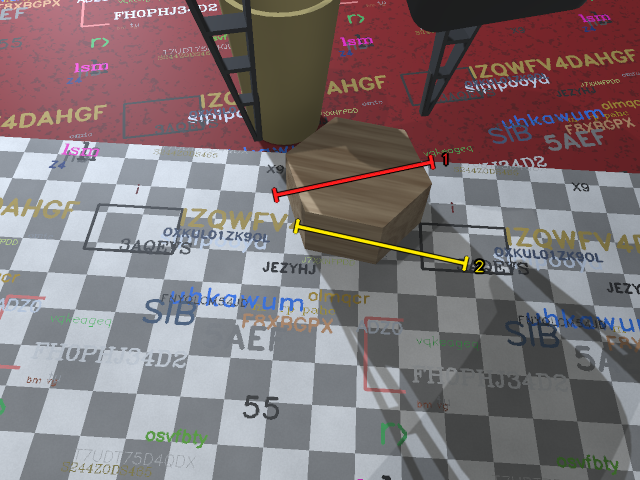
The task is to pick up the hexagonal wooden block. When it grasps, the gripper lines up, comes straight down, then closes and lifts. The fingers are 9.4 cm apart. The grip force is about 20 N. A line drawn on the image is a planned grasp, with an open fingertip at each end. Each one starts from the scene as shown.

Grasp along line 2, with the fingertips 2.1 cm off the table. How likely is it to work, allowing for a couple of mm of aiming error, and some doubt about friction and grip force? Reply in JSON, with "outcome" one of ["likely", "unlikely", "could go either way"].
{"outcome": "unlikely"}

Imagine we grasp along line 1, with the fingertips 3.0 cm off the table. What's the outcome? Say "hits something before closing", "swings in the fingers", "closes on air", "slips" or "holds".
holds
